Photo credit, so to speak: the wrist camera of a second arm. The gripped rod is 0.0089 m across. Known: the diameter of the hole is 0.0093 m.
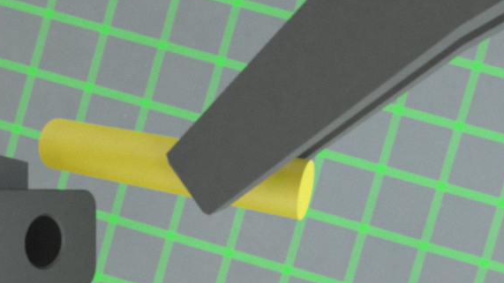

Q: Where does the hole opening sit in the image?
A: (46, 241)
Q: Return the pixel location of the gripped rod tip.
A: (56, 143)
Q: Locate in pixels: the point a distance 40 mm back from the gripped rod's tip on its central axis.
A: (271, 183)
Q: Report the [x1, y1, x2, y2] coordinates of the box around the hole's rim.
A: [26, 216, 63, 267]
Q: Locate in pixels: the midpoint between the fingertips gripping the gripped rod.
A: (213, 180)
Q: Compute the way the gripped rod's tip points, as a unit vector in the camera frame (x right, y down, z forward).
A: [-0.92, -0.19, 0.33]
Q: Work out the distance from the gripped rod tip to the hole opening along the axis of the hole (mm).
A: 3.1 mm
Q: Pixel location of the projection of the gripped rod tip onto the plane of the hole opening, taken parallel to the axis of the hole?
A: (42, 144)
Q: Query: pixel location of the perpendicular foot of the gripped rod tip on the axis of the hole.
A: (59, 242)
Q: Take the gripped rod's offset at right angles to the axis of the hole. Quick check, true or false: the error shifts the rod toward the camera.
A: True
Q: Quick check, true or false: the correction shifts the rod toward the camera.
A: False
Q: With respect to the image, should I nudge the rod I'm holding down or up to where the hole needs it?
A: down
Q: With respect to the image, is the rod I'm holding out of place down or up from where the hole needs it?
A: up
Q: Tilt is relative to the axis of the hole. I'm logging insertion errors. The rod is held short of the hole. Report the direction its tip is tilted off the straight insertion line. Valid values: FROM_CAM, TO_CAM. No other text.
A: TO_CAM
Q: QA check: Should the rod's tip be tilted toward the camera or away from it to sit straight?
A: The tip should be tilted 4° away from the camera.
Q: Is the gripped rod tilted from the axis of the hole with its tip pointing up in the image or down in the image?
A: Up
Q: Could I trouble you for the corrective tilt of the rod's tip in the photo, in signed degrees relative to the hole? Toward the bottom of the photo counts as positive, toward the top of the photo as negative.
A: +10°
